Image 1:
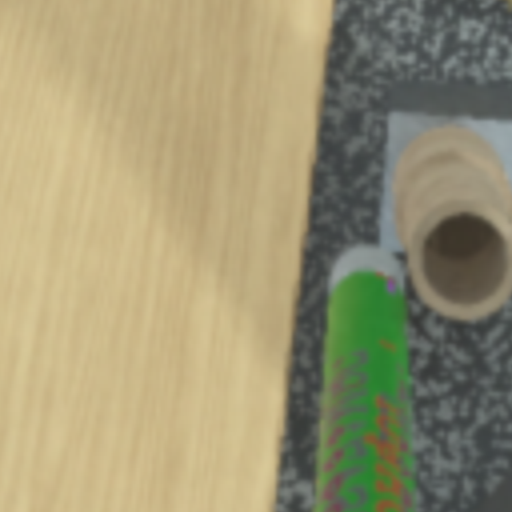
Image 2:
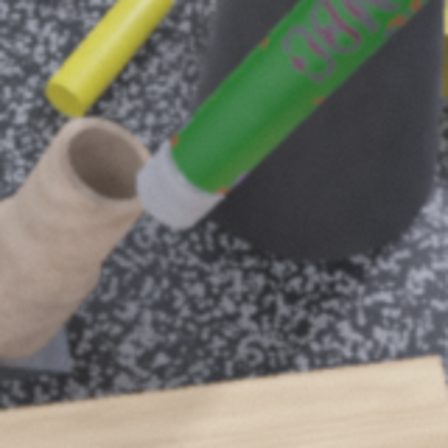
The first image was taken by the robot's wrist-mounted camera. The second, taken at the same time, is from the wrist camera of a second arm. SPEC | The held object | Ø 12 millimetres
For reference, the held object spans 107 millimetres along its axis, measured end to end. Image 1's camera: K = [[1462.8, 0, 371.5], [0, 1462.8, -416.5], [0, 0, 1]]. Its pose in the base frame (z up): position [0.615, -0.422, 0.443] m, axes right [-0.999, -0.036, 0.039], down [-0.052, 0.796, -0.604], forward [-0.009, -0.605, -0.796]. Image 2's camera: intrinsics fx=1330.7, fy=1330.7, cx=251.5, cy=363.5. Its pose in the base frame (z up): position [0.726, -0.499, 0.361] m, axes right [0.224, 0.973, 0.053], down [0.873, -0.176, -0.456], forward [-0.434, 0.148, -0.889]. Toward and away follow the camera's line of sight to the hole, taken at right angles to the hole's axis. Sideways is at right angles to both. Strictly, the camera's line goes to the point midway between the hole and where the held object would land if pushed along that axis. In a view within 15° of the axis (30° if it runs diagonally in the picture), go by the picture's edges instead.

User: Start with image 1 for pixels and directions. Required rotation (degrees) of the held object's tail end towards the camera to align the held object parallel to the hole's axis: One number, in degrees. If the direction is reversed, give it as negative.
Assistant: 5
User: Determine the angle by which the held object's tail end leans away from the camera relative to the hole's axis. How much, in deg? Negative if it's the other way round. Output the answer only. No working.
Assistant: 5
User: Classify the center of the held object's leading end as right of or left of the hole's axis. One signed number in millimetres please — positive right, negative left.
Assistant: -16.7
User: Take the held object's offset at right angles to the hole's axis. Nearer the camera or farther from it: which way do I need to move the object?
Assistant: Farther from it.
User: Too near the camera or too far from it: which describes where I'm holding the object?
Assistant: Too near the camera.
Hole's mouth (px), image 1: (465, 258)
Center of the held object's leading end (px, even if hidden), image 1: (367, 280)
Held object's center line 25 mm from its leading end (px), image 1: (366, 350)
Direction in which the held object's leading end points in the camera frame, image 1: [0.00, 0.06, 1.00]
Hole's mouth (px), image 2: (108, 163)
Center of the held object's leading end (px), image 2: (165, 199)
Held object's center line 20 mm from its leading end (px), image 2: (237, 126)
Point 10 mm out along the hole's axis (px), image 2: (134, 129)
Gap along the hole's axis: 14.0 mm
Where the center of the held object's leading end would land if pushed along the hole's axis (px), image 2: (125, 246)
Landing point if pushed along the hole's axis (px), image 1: (367, 254)
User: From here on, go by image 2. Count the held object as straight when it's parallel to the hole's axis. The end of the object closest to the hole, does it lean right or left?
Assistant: It leans left.
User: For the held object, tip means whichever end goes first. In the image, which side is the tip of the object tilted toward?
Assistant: Left
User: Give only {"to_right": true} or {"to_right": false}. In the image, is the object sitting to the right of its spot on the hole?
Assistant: {"to_right": true}
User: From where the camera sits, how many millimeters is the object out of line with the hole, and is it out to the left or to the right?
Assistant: 11.0 mm, to the right
